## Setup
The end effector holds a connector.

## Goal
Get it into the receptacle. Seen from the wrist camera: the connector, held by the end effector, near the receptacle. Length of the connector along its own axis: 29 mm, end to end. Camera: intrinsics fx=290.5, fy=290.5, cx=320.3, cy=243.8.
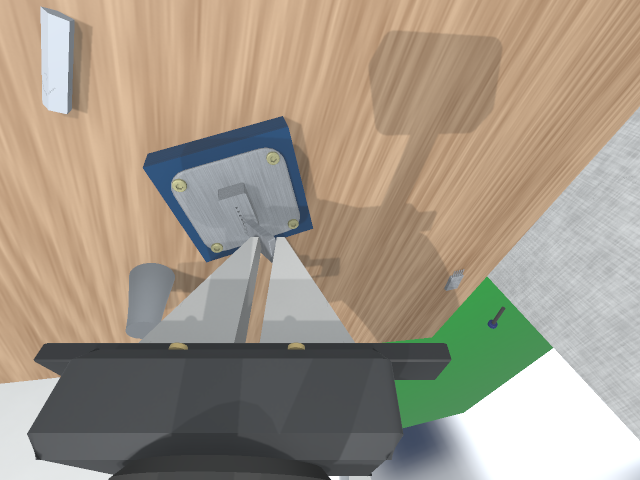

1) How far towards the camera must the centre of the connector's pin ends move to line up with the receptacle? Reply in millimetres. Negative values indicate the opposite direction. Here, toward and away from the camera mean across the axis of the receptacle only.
4.4

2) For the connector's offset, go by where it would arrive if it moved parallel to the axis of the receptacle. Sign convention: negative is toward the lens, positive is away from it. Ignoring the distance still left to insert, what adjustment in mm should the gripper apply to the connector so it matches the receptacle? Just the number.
-4.4

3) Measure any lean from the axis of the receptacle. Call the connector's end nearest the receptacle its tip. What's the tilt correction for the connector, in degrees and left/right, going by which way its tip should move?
24.6° right

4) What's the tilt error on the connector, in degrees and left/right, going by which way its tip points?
24.6° left

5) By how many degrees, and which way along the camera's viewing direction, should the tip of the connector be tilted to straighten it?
6.4° toward the camera

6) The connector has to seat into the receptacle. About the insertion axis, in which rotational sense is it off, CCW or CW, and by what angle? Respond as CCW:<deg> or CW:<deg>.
CW:8.7

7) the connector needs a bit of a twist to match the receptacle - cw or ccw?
ccw

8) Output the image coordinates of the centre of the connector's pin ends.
(243, 225)

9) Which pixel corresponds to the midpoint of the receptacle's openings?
(240, 215)

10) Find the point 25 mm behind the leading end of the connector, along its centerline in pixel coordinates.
(270, 247)

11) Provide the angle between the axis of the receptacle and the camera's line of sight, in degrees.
35.7°

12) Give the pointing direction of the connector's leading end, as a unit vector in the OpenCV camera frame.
[-0.65, -0.46, 0.60]

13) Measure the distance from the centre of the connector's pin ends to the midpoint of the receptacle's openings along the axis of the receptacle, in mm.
2.0 mm

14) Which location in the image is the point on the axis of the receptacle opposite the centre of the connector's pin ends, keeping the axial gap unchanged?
(240, 218)

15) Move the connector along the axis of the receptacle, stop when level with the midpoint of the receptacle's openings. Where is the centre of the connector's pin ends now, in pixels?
(243, 222)
